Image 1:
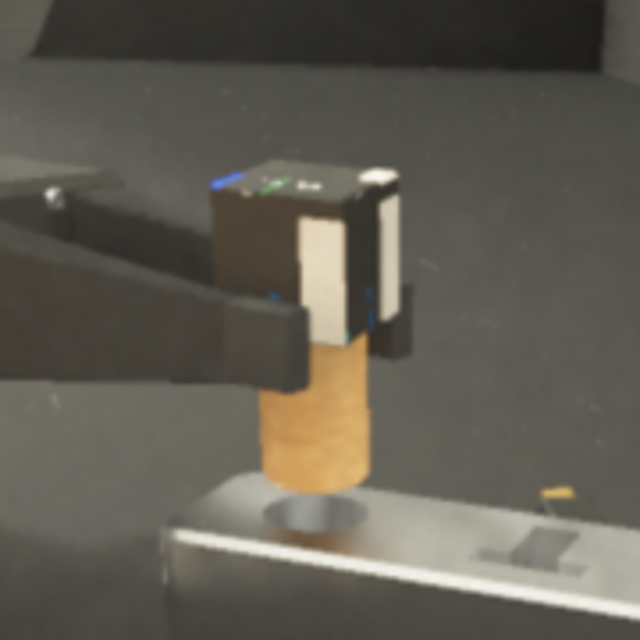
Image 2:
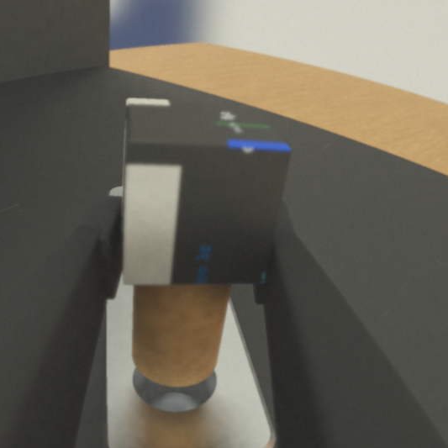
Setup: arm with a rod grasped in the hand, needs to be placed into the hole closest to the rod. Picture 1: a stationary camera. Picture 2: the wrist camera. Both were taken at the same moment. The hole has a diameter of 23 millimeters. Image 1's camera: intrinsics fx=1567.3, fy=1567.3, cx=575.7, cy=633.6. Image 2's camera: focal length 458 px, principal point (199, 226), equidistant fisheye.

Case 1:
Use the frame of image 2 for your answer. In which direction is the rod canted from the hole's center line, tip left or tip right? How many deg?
3° left
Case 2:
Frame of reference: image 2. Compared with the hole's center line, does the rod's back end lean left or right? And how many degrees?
3° right
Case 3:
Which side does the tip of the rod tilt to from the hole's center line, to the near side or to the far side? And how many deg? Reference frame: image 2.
1° to the near side
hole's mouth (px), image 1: (316, 512)
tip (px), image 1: (316, 476)
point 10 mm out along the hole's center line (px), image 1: (315, 468)
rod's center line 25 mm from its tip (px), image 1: (312, 364)
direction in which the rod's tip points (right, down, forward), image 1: [-0.05, 0.88, 0.46]
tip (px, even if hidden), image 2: (174, 358)
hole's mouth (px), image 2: (174, 378)
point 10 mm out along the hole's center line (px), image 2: (175, 353)
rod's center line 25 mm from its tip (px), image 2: (182, 281)
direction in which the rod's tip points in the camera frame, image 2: [-0.10, 0.87, 0.49]
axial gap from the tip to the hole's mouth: 8 mm
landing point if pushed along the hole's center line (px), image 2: (173, 378)
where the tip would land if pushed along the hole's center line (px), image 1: (316, 511)
